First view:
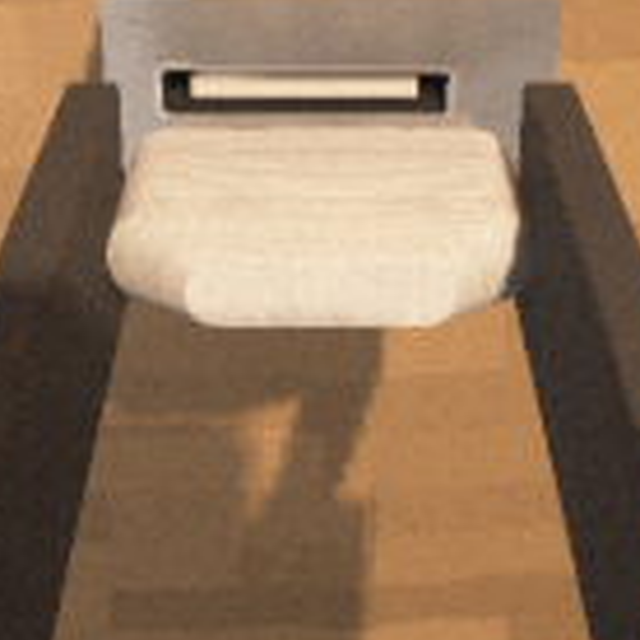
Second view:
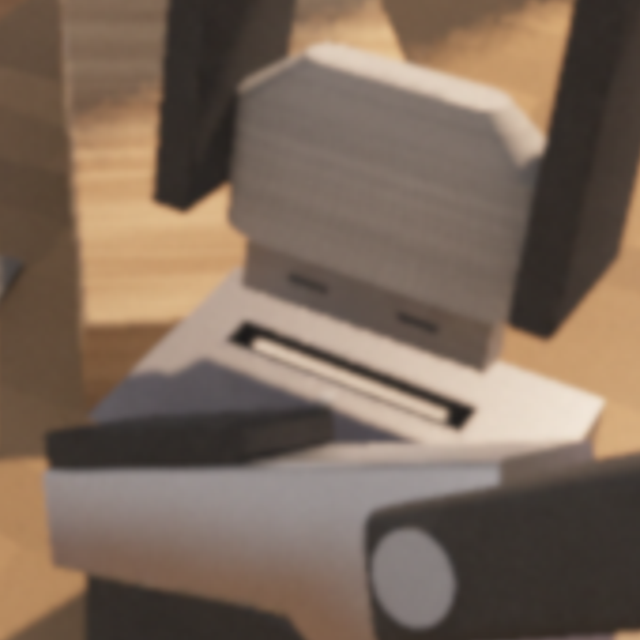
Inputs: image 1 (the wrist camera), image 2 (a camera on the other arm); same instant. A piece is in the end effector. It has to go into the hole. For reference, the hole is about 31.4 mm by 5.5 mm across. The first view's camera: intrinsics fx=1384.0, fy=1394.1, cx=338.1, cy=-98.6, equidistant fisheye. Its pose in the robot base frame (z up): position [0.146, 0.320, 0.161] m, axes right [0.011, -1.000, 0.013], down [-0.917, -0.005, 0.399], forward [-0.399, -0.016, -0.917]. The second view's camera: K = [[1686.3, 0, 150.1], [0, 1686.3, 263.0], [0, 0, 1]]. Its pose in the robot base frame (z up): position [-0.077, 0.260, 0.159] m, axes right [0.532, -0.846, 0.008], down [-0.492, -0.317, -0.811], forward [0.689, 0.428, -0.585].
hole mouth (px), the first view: (304, 93)
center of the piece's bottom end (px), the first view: (320, 137)
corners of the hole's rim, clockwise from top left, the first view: (160, 70), (449, 71), (446, 114), (163, 113)
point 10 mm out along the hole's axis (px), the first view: (304, 144)
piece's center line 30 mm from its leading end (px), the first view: (320, 292)
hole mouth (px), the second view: (348, 373)
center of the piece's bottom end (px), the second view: (367, 321)
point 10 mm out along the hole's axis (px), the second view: (354, 306)
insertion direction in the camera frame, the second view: [-0.01, 0.81, 0.58]
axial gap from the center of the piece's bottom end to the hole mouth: 8.6 mm
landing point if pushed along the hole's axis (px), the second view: (361, 379)
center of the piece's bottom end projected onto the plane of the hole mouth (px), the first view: (320, 93)
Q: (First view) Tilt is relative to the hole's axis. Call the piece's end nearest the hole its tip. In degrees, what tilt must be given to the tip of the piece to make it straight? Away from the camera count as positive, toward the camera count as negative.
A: -7.2°
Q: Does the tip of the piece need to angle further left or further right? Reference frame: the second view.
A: Further right
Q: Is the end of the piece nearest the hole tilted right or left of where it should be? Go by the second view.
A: left
